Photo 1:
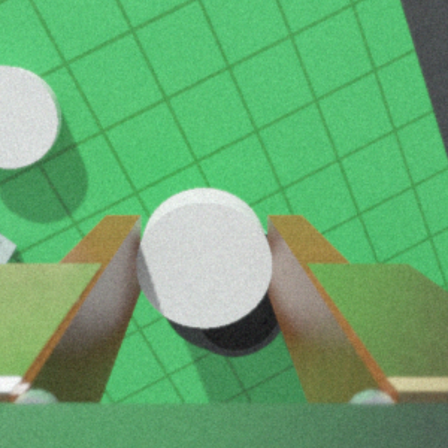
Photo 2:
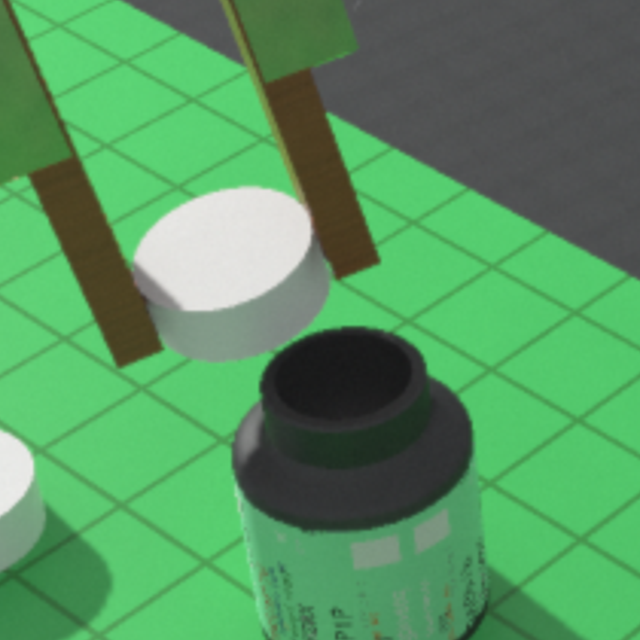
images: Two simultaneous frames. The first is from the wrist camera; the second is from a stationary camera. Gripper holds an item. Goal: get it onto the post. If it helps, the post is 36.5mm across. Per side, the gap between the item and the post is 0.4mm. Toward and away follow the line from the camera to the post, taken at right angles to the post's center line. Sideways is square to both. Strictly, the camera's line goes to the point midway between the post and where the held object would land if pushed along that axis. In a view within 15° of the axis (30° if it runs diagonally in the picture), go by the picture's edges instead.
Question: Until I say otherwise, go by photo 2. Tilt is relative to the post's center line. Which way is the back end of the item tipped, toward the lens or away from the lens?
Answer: Toward the lens
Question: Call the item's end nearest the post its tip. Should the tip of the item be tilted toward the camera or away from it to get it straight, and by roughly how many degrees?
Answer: Toward the camera, 3.6°
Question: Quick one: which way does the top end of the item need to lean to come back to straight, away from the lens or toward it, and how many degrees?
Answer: Away from the lens, 3.6°
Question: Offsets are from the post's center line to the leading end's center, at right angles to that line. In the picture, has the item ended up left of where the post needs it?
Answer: Yes
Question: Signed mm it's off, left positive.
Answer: 19 mm
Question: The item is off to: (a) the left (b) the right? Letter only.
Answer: a
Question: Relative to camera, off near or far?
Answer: Far
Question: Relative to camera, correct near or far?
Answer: Near
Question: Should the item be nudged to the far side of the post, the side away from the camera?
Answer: No
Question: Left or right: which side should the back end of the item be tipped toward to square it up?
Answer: Right
